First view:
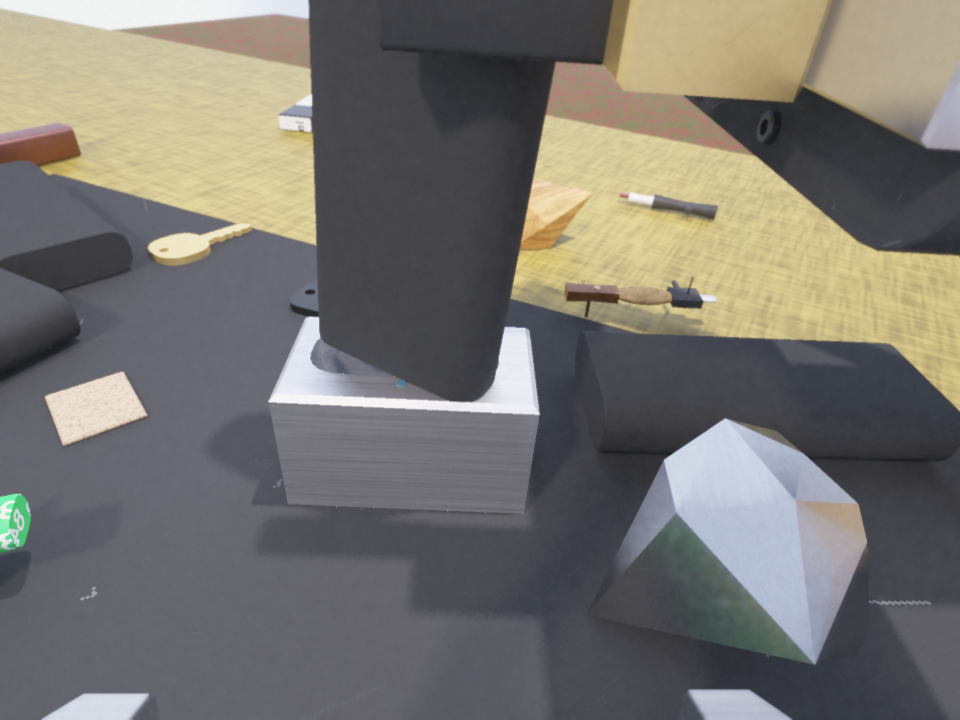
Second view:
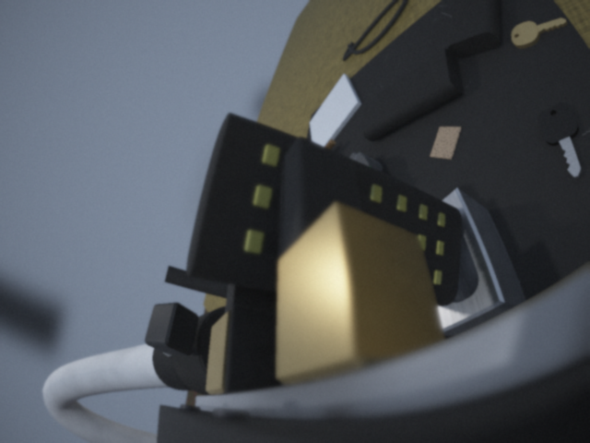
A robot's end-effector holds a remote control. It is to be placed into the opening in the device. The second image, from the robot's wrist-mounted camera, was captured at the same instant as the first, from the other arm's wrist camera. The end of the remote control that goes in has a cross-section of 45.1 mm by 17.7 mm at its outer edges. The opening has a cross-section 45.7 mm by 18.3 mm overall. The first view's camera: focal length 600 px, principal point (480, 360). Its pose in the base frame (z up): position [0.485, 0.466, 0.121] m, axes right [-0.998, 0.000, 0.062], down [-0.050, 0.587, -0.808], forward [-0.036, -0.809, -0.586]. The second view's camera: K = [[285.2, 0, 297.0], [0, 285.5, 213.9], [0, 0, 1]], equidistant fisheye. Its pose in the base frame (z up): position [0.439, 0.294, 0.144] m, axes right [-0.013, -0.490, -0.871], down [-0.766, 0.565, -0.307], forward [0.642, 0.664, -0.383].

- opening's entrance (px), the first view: (406, 353)
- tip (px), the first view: (405, 353)
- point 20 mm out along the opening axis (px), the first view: (405, 281)
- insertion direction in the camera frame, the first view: [-0.06, 0.81, 0.59]
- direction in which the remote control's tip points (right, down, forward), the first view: [-0.13, 0.79, 0.60]
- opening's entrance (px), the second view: (450, 253)
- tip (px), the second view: (444, 255)
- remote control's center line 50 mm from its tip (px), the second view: (361, 233)
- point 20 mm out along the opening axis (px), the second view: (424, 242)
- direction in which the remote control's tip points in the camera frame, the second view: [0.88, 0.24, 0.42]
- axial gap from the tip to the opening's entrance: 1.8 mm
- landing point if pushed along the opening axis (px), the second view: (446, 256)
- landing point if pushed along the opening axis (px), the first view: (405, 359)
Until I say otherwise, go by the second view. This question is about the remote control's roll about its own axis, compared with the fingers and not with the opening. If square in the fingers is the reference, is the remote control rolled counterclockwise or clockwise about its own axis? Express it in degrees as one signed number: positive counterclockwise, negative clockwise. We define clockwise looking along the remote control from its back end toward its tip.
-28
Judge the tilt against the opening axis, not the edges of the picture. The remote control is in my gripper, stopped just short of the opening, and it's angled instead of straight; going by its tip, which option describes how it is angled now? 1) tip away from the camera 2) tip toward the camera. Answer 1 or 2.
1
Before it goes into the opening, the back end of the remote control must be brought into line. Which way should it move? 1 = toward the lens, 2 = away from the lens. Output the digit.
2
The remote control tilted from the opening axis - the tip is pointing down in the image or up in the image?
up
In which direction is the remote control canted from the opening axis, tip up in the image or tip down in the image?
up
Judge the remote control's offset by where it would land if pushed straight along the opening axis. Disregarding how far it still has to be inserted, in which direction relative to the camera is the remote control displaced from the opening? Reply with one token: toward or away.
away
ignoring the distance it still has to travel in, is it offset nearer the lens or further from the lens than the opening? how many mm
further from the lens, 1.6 mm
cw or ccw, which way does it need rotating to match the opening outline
ccw
